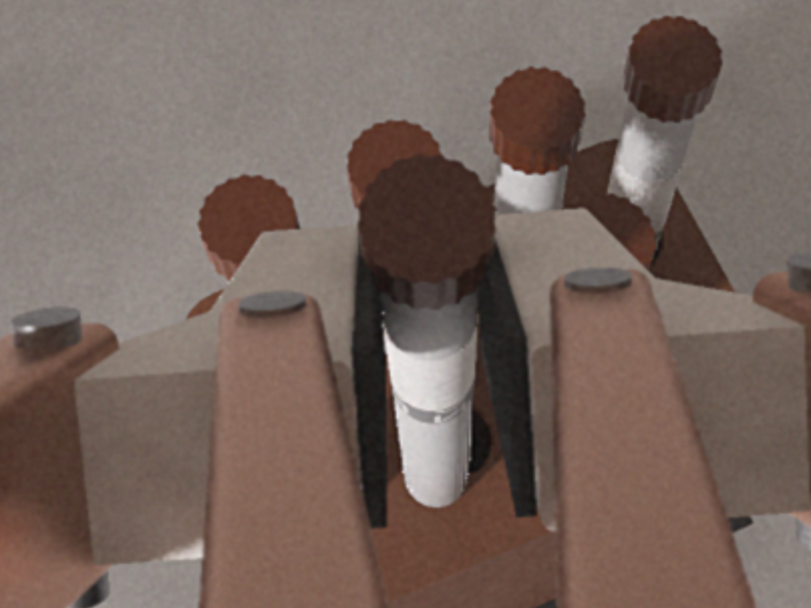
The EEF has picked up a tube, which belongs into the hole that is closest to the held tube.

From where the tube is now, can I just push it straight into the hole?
Not yet. Tilt the tube's back end 3.0° to the far side, pivoting on its tip. Move the tube 3 mm right and 5 mm to the far side. Then guide it straight in.
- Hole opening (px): x=456, y=439
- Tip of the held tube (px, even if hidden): x=436, y=475
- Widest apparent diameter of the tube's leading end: 58 px
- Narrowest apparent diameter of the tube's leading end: 57 px
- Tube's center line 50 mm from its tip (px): x=432, y=376
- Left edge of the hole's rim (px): x=421, y=440
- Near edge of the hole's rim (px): x=457, y=474
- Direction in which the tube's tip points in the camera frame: [0.02, 0.43, 0.90]
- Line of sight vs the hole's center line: 16.1°
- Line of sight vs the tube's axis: 11.8°
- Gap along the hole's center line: 0 mm
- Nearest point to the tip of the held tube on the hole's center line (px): x=456, y=438
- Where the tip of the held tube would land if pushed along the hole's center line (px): x=436, y=476
